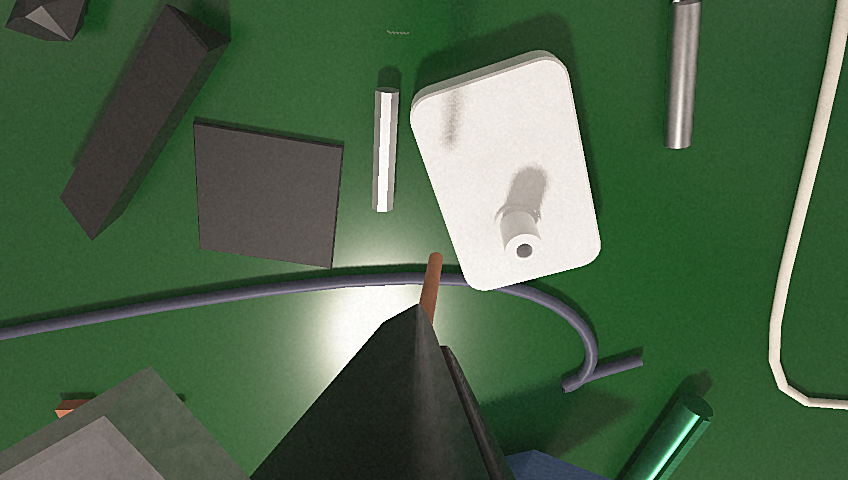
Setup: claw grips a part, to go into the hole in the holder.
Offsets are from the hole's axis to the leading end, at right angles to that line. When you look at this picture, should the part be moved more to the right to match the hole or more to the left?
right

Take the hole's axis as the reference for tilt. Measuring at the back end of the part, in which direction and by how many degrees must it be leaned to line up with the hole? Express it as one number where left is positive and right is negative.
-3°

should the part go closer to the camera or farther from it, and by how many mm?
farther from the camera, 10 mm

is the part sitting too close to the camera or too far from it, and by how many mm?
too close to the camera, 10 mm

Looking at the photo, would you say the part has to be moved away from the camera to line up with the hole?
Yes

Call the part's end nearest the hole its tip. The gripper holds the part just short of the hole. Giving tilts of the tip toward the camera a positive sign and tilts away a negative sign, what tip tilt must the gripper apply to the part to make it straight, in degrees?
+9°

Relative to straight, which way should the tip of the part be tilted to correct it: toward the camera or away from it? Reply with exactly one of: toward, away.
toward
